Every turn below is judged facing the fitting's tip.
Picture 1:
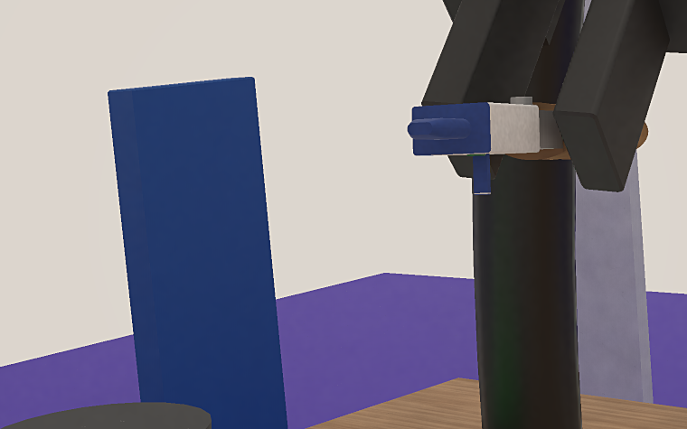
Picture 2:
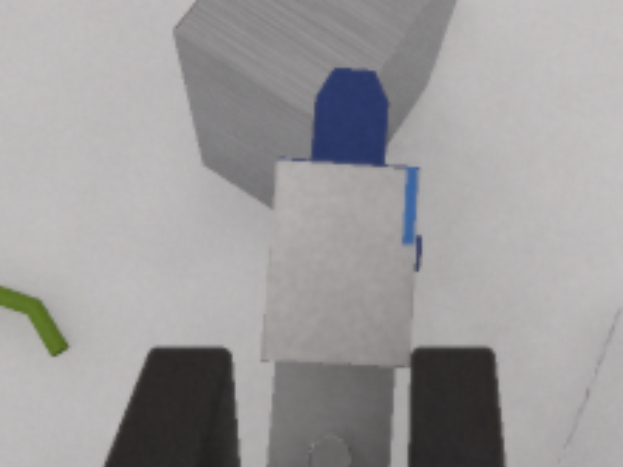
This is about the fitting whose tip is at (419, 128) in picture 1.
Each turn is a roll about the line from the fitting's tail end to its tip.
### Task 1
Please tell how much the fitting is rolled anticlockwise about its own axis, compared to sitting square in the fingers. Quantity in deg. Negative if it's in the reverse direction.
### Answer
+7

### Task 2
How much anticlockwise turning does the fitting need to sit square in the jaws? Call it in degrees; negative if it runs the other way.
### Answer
-7
